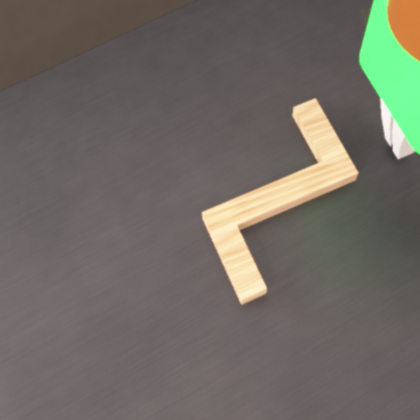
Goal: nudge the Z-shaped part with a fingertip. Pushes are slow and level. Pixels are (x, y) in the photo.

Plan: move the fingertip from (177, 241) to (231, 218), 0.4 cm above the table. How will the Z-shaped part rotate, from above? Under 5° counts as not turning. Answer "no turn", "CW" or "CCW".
no turn

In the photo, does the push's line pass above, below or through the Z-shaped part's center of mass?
Through it

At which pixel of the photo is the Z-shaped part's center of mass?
(280, 195)
